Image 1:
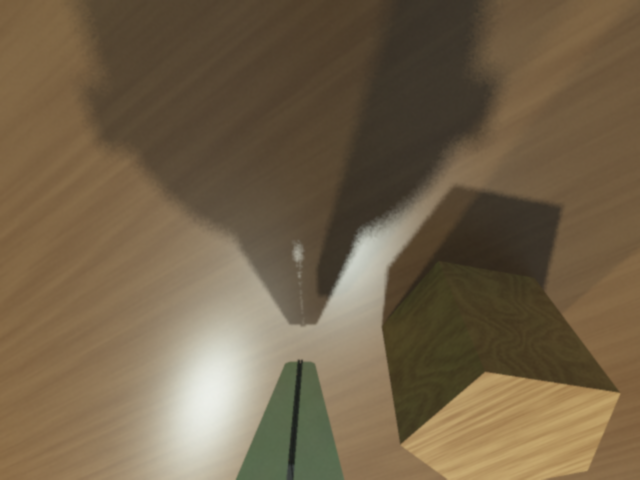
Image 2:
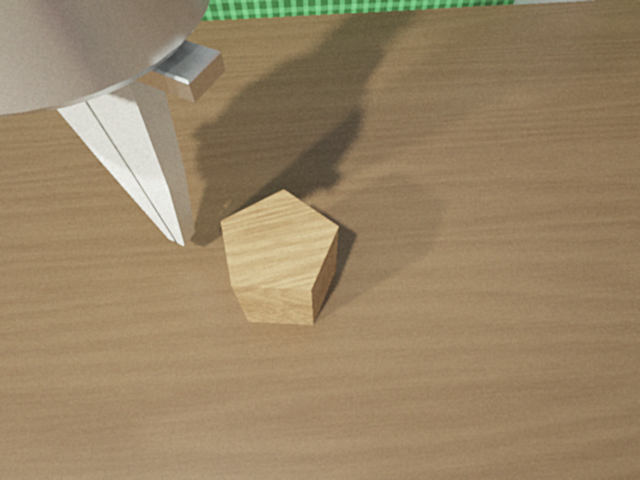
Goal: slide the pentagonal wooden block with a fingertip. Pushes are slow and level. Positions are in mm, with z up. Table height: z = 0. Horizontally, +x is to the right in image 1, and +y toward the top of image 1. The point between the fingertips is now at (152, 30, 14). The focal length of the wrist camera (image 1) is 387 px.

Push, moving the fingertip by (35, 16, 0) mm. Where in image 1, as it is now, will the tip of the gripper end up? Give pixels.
(424, 331)

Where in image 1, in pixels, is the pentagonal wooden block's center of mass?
(481, 370)

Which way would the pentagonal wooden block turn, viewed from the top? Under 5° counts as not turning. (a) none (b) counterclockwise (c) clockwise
c

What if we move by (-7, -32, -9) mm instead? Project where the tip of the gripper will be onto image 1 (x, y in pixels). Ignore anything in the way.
(285, 407)
